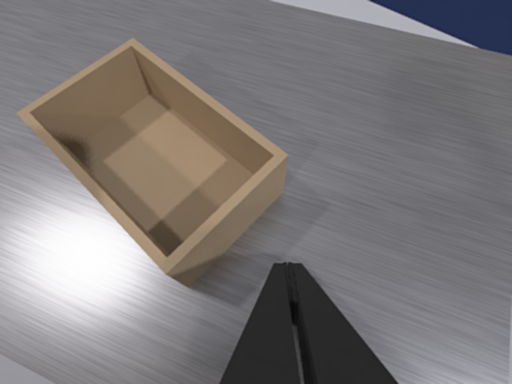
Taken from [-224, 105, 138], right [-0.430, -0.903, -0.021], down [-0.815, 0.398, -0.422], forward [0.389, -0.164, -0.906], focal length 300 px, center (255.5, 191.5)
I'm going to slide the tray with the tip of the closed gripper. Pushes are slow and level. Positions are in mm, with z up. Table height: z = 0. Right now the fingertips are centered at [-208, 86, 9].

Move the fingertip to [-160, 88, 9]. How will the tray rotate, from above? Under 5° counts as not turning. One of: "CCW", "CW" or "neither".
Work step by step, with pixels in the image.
The push goes from [287, 272] to [235, 183].
In the image, it goes mostly up.
The center of mass is at [161, 159]. Projected to the push's height, it's at [164, 163].
The push's line passes right of the center of mass.
Pushing up, right of the center of mass, turns it counterclockwise.
Answer: CCW

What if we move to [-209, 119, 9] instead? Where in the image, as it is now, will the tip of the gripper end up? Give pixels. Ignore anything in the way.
[212, 312]
